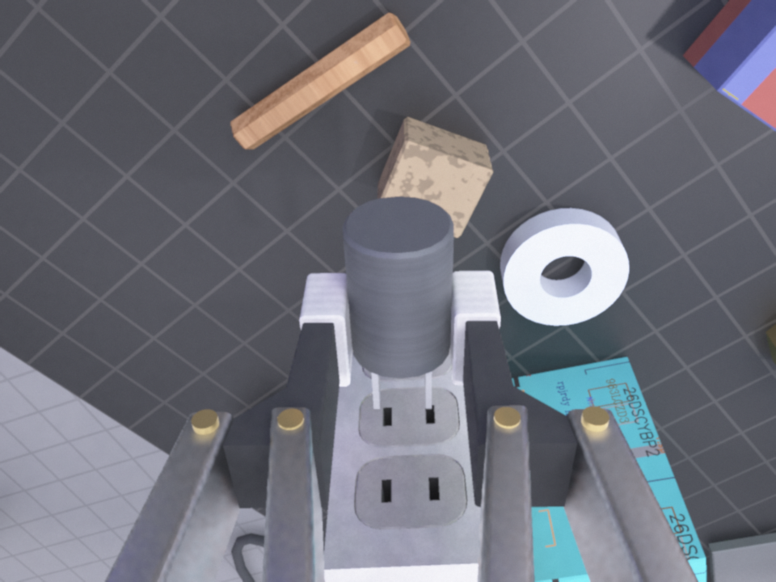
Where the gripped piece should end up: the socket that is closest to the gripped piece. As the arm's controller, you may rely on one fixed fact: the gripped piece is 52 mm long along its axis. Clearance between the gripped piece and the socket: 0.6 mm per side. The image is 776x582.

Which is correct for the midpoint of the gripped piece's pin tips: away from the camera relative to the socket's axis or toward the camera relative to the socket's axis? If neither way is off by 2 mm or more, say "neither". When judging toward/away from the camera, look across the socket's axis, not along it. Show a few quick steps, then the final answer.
Tip at (402, 400), socket at (410, 489)
Gap along the axis ≈ 27.5 mm
Pushed straight in, it lands at (409, 472)
Its miss has a component of 17.0 px away from the camera
Scale that way ≈ 2.99 px/mm
Offset = 17.0 / 2.99 = 5.7 mm
=> Away
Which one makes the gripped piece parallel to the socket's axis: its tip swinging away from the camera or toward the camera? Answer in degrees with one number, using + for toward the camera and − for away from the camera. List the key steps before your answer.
If it were straight, the gripped piece would be seen about 45° from end-on
It's seen about 44° from end-on
Its back end leans 45 - 44 = 1° toward the camera, so its tip points away from the camera
=> +1
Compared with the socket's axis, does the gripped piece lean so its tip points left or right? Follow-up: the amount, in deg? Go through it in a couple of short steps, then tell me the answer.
Tip at (402, 400)
50 mm back along its center line: (398, 231)
If it were straight, that would be at (385, 229)
The difference has a component of 12.4 px right
At about 4.81 px/mm, that's 12.4 / 4.81 = 2.6 mm
Its back end leans asin(2.6 / 50) = 3° that way, so its tip points left
=> 3° left
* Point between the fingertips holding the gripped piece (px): (400, 307)
